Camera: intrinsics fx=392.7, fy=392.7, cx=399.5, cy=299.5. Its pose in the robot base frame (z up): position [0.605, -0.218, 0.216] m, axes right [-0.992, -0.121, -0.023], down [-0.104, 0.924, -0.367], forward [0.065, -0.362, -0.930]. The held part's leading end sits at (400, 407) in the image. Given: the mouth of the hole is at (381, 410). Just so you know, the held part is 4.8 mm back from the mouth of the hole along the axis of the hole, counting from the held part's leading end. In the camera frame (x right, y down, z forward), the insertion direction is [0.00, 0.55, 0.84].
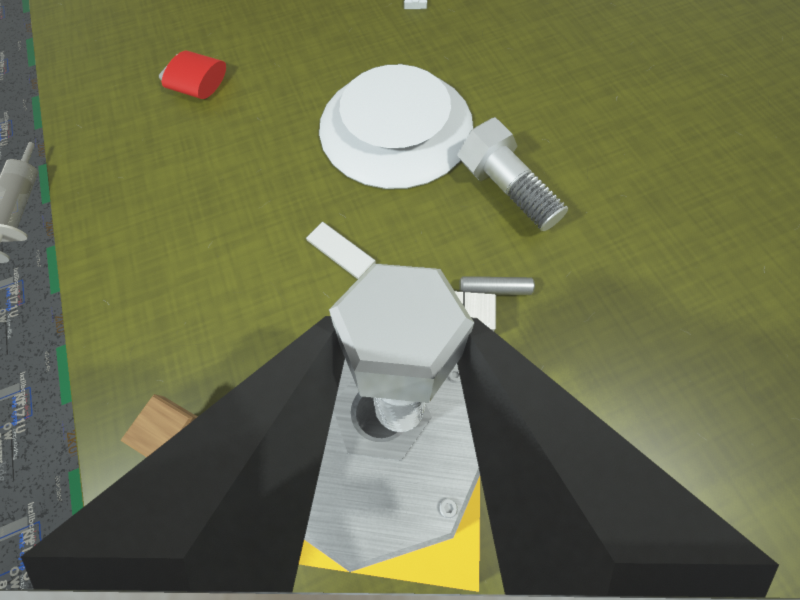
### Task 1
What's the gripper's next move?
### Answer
Shift the held part 7.7 mm left and 0.9 mm away from the camera. Then slide it straight in.
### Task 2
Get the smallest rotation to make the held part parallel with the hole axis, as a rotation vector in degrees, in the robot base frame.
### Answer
[0, 0, 0]
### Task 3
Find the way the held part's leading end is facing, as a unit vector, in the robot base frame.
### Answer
[0.00, 0.20, -0.98]
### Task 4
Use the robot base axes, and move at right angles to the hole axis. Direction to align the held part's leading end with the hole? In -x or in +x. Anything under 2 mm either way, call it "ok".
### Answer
+x
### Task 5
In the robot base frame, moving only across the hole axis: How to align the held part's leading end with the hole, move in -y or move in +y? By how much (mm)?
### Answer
+y, 0.6 mm
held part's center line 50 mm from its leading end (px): (400, 353)
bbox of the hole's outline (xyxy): [355, 386, 406, 436]
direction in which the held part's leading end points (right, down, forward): [0.00, 0.55, 0.84]
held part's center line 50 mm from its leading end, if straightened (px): (400, 353)
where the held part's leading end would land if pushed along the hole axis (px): (400, 411)
